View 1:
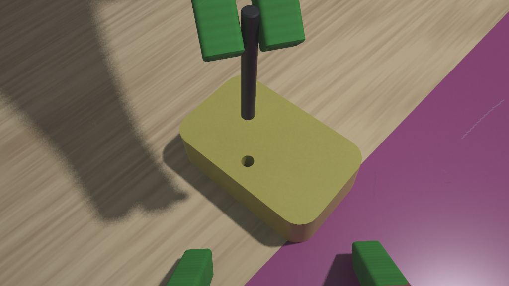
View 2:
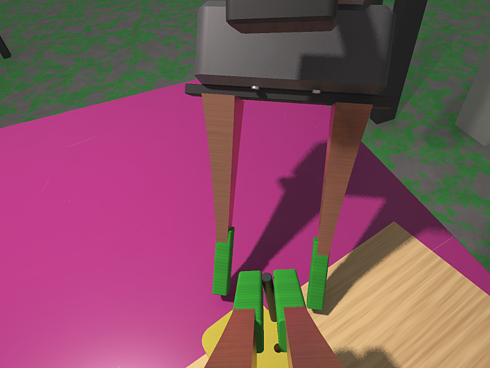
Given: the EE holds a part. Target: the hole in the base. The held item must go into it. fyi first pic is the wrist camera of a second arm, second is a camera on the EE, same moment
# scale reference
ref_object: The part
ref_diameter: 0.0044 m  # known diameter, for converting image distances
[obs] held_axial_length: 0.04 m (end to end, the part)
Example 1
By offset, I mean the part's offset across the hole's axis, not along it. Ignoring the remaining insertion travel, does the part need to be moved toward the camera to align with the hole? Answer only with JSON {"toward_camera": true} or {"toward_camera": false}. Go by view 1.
{"toward_camera": false}
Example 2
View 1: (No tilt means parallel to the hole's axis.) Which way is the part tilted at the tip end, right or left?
Left
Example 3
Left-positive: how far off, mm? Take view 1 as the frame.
-1.6 mm
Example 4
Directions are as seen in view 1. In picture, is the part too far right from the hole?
Yes
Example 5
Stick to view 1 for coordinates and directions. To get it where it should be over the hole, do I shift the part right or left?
left
